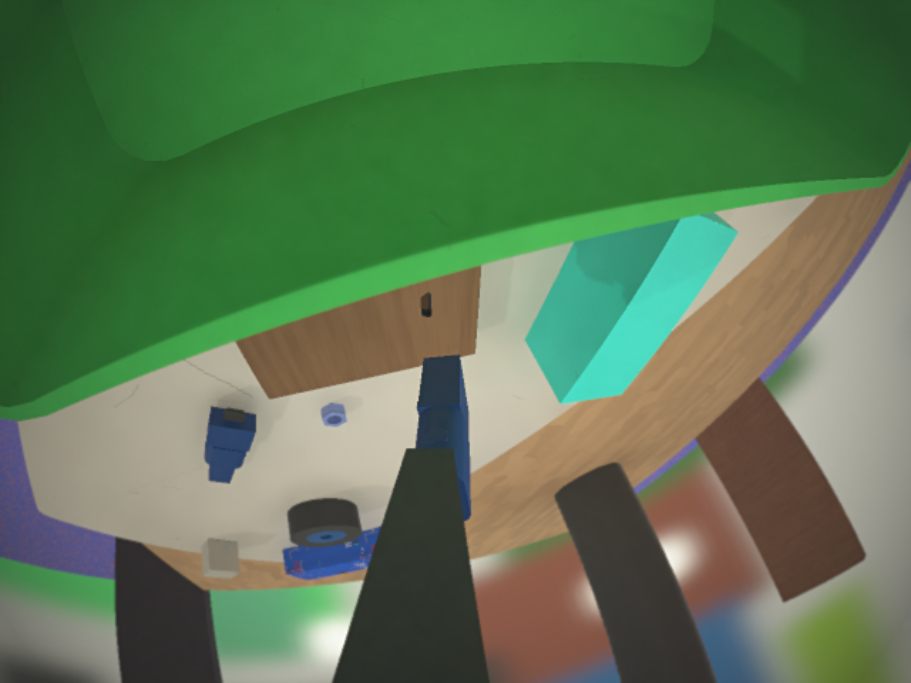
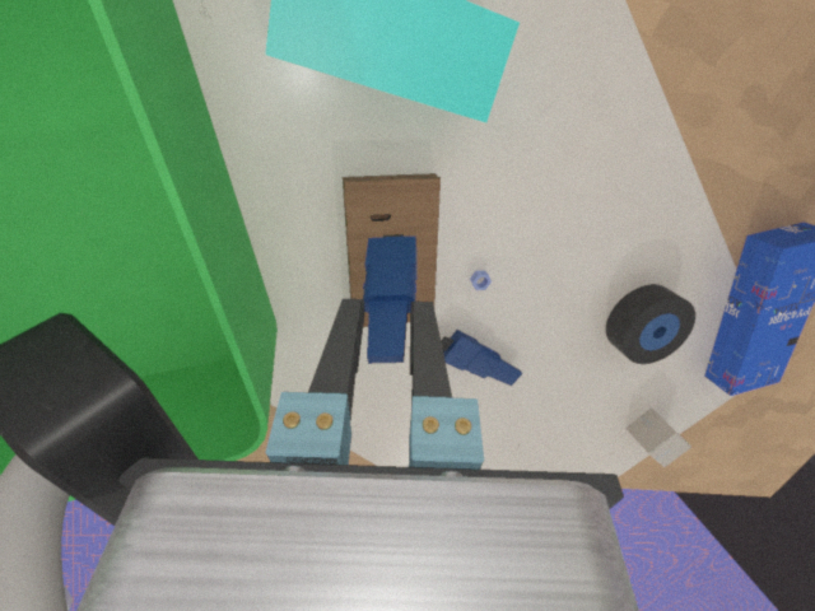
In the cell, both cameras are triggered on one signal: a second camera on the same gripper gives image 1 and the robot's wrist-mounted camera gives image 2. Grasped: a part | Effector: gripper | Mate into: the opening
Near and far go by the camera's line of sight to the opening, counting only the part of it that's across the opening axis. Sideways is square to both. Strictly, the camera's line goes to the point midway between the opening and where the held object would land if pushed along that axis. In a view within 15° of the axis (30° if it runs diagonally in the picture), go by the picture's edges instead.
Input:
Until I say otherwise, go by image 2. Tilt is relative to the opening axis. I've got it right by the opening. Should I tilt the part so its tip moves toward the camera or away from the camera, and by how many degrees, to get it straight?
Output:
Tip away from the camera, 11°

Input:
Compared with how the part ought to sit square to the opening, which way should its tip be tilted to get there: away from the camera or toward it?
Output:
Away from the camera

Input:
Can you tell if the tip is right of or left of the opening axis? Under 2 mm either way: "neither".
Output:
neither

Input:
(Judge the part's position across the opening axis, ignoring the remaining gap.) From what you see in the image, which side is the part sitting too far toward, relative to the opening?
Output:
The right

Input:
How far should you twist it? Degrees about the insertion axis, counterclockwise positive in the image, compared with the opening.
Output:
-6

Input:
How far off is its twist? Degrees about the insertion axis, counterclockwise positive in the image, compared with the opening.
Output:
+6

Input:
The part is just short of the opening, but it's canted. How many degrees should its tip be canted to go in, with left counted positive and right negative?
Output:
+19°
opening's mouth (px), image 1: (426, 305)
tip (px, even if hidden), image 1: (448, 371)
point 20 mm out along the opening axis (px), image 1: (444, 355)
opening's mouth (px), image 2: (380, 217)
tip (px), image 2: (393, 236)
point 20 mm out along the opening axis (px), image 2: (388, 232)
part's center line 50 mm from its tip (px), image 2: (387, 330)
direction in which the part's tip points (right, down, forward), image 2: [0.02, -0.73, 0.68]
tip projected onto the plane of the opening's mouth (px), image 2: (383, 218)
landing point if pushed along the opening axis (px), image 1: (425, 309)
